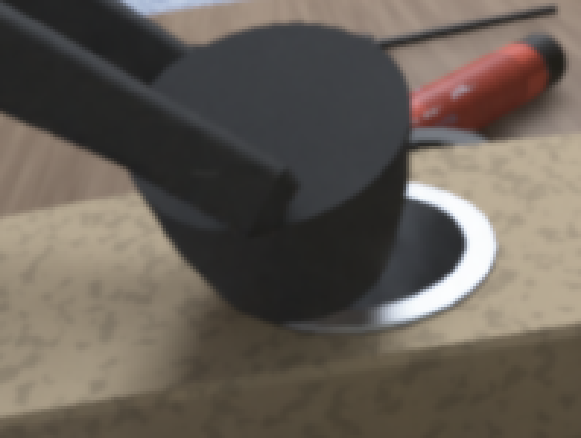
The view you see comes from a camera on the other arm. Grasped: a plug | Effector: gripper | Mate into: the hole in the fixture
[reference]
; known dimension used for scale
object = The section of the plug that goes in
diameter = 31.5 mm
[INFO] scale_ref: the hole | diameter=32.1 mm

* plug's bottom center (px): [299, 241]
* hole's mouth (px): [357, 244]
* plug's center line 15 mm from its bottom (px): [279, 168]
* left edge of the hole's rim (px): [247, 257]
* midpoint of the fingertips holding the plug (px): [312, 181]
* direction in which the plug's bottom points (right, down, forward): [0.02, 0.49, 0.87]
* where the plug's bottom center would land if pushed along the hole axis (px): [303, 272]
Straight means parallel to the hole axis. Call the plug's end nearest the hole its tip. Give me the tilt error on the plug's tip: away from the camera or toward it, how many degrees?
Away from the camera, 21°
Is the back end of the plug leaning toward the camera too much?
Yes
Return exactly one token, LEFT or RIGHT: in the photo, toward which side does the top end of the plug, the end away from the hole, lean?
LEFT
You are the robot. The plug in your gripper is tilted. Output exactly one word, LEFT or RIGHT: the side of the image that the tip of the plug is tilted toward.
RIGHT
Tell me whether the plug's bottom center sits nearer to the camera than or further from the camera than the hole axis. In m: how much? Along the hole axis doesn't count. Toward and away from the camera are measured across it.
0.0056 m nearer
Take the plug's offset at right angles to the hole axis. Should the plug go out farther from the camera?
Yes
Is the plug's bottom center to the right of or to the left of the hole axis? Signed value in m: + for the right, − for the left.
-0.0081
